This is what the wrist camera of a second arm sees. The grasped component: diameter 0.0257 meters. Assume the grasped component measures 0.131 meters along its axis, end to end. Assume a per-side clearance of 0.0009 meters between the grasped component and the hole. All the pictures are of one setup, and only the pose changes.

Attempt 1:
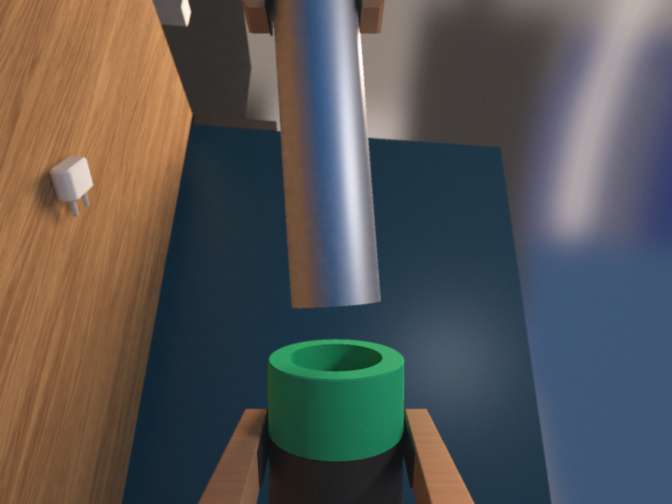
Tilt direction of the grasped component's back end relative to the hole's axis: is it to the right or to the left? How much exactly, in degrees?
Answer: left, 4°
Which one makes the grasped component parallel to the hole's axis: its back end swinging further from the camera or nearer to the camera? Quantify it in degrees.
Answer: nearer, 7°
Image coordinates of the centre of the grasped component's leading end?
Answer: [336, 303]

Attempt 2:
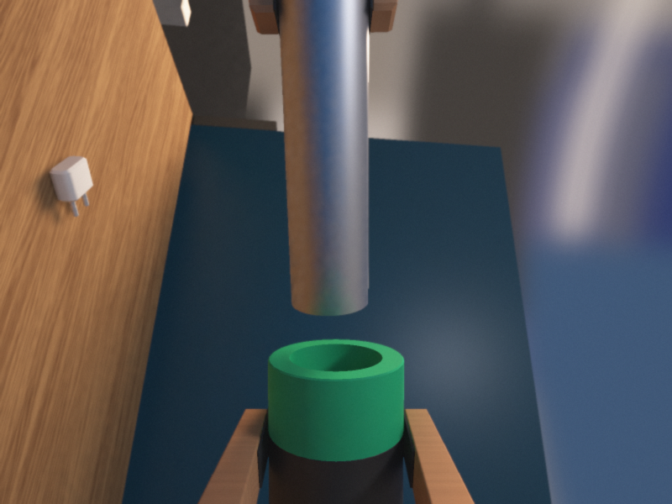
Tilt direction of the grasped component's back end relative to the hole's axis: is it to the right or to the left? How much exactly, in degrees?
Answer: left, 1°
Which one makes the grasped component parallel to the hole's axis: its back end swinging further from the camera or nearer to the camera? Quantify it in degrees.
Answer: further, 11°
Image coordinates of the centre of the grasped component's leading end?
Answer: [329, 301]
